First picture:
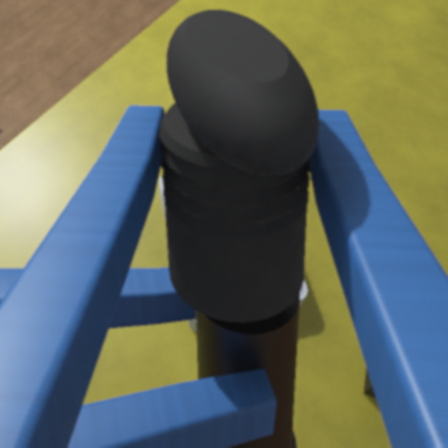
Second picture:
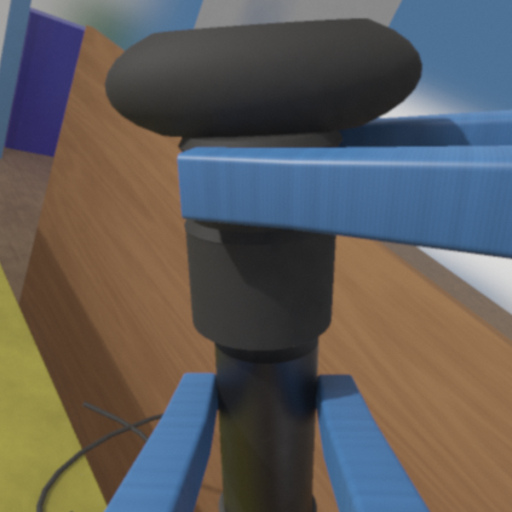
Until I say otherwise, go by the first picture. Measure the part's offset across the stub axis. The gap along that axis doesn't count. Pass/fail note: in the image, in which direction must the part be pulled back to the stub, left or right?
Right
